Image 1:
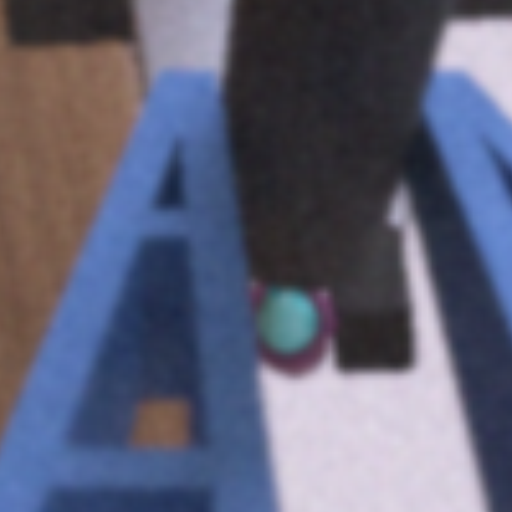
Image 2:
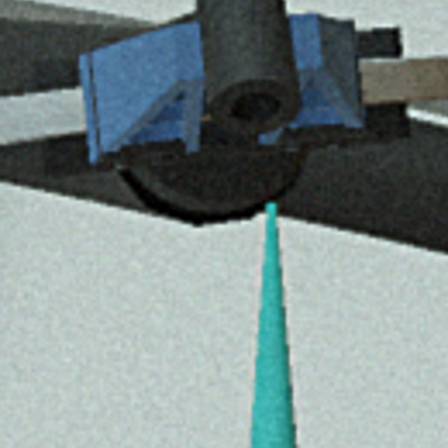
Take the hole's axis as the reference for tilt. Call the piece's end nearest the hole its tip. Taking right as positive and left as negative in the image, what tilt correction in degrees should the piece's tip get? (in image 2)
-5°
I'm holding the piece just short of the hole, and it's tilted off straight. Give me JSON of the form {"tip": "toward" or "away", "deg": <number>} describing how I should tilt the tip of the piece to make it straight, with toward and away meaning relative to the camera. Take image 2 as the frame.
{"tip": "toward", "deg": 20}
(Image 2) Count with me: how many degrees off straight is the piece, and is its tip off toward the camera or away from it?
20 degrees, away from the camera.
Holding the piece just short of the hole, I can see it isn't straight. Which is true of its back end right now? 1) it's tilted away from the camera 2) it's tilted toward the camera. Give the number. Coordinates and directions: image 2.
2
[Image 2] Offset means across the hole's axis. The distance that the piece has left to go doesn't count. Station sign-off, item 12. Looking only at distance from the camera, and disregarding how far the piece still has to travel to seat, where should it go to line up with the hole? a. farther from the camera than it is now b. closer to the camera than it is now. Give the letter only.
a
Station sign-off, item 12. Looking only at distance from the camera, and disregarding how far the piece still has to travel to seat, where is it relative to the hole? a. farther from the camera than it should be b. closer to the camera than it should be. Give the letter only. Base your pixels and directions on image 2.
b
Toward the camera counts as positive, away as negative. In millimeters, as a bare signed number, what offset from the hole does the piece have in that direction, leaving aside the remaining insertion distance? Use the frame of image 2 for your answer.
1.2
